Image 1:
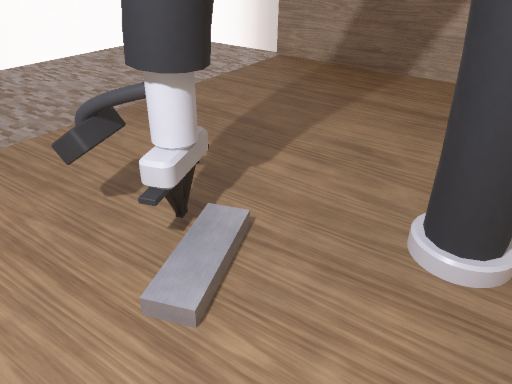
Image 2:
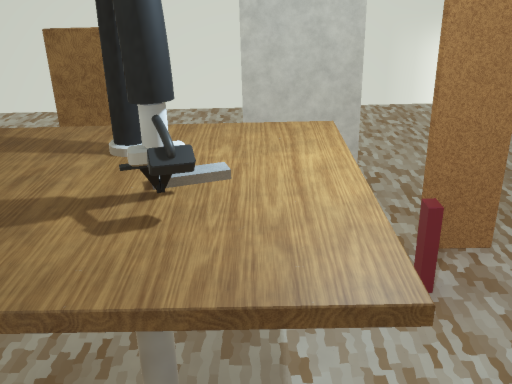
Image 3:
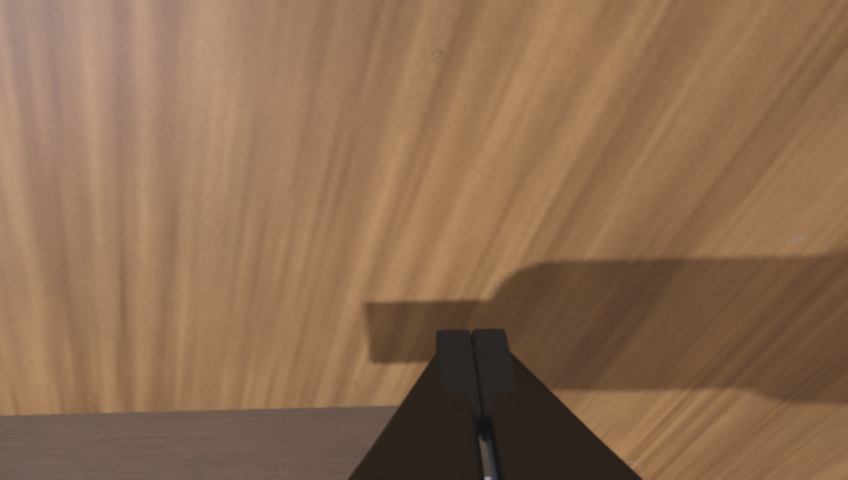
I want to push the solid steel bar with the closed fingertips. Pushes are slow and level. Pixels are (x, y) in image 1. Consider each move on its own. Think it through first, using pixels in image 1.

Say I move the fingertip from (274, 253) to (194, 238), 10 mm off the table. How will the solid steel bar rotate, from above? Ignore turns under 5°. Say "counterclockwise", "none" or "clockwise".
Center of mass: (203, 255)
Looking along the push, its line passes 19 mm right of the center of mass.
Pushing on the right turns it counterclockwise.
Answer: counterclockwise

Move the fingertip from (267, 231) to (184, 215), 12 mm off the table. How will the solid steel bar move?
Center of mass: (203, 255)
Looking along the push, its line passes 47 mm right of the center of mass.
Pushing on the right turns it counterclockwise.
Answer: It slides, and turns counterclockwise by about 40° (seen from above).

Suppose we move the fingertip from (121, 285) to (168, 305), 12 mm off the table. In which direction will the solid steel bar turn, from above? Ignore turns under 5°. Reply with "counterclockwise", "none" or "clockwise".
Center of mass: (203, 255)
Looking along the push, its line passes 63 mm right of the center of mass.
Pushing on the right turns it counterclockwise.
Answer: counterclockwise
